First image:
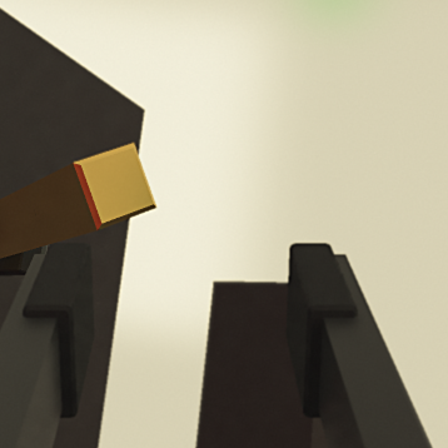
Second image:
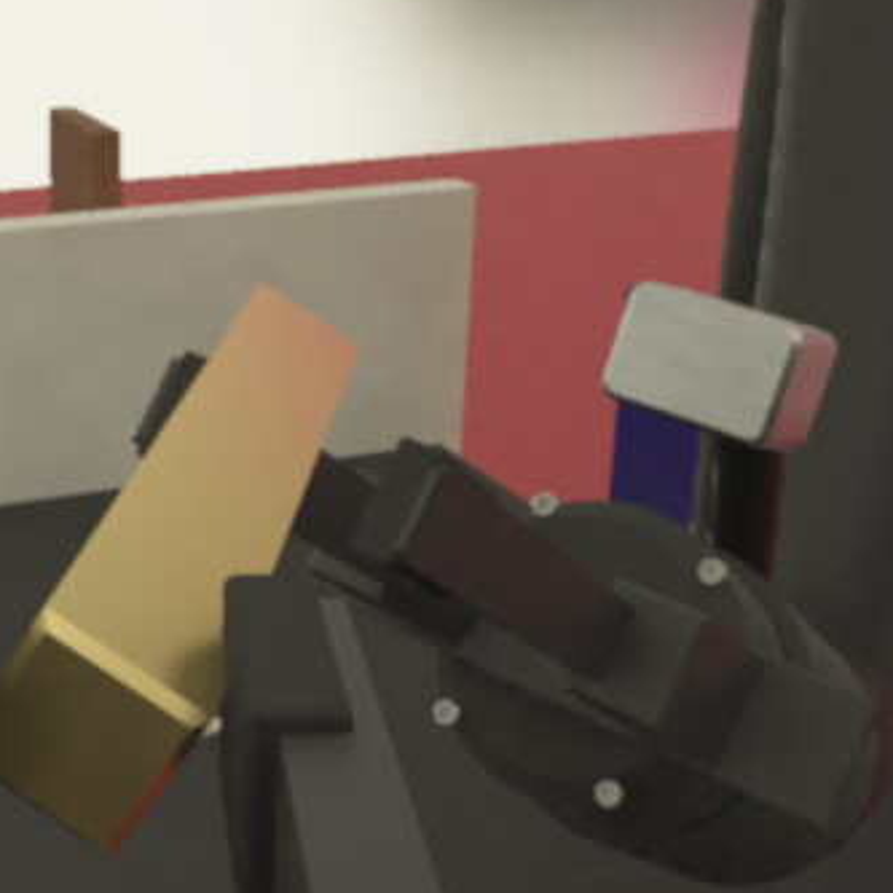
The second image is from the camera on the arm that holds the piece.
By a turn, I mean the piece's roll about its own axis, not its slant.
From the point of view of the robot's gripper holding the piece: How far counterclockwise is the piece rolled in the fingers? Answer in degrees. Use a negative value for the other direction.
-31
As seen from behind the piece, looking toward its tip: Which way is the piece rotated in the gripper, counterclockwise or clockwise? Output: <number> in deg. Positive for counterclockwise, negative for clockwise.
-31
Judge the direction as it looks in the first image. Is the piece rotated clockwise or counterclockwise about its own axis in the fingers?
Counterclockwise
